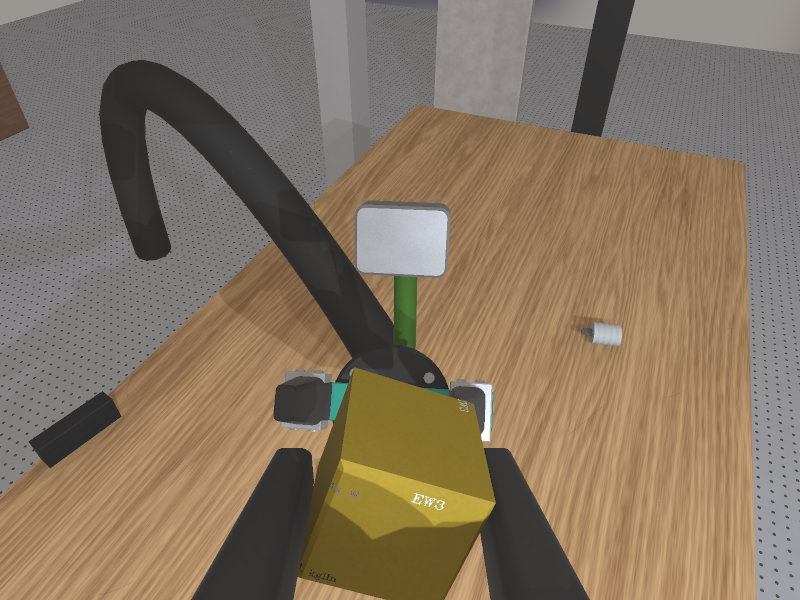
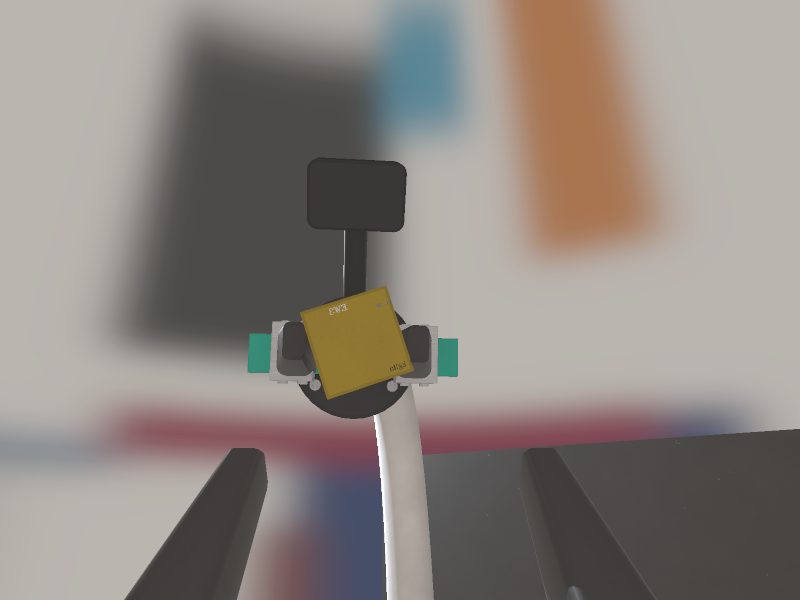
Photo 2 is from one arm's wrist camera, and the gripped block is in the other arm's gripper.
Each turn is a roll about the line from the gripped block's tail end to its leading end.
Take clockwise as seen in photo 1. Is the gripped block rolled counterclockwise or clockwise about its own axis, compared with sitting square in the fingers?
clockwise
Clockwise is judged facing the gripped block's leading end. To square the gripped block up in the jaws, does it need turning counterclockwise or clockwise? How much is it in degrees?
19.5° clockwise
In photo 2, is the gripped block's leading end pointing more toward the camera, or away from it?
toward
